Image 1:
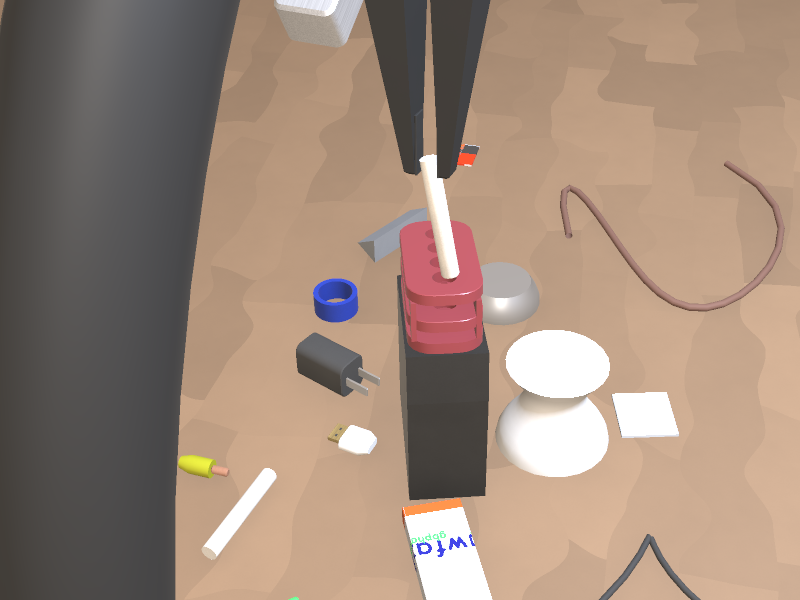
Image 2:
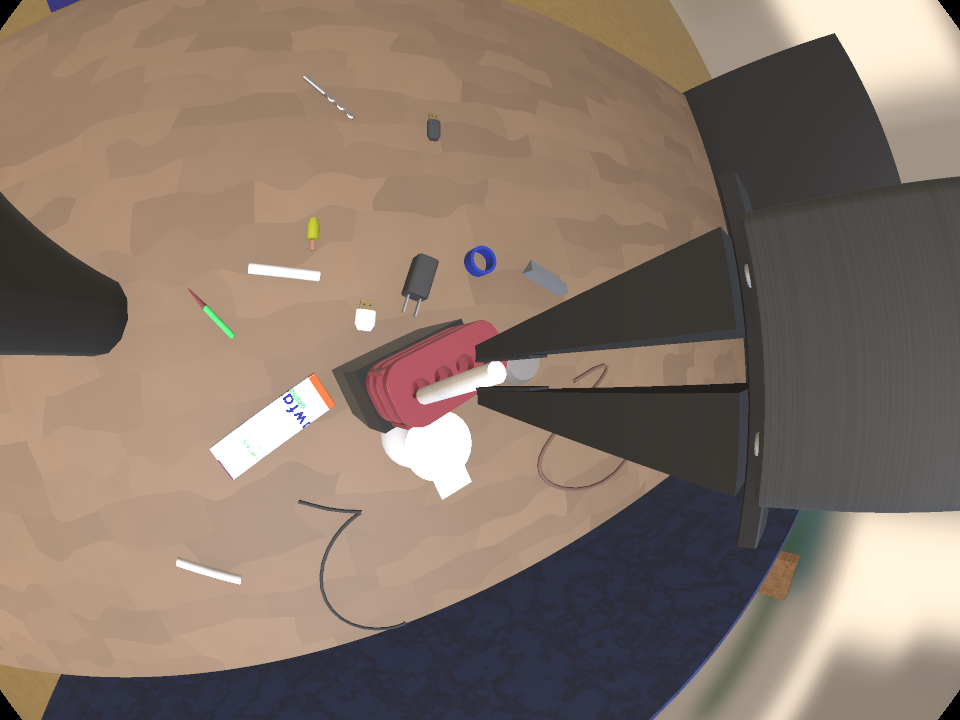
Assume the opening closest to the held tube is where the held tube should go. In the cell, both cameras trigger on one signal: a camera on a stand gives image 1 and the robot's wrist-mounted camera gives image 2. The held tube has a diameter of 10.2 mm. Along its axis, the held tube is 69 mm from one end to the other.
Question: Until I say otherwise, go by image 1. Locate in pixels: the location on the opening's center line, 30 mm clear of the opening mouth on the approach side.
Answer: (443, 229)

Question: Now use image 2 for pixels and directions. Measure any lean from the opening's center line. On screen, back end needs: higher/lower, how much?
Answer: Lower, 10°

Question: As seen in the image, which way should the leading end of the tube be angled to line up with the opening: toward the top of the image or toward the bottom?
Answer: top

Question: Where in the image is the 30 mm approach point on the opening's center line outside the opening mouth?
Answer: (447, 390)

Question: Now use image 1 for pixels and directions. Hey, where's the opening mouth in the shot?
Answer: (444, 277)

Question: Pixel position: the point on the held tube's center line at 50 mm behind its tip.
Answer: (435, 192)

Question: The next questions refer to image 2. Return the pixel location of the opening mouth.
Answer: (421, 389)

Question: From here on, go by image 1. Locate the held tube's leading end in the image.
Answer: (450, 274)

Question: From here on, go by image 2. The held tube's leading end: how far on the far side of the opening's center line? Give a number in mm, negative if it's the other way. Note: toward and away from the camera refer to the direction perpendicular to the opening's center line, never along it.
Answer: +0.5

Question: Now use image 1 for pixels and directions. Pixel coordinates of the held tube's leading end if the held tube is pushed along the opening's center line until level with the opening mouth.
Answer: (450, 278)

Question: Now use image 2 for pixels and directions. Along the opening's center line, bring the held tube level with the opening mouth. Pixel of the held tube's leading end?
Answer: (421, 396)

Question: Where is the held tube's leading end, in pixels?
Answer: (423, 396)

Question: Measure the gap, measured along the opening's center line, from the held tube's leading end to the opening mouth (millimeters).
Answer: 2.0 mm
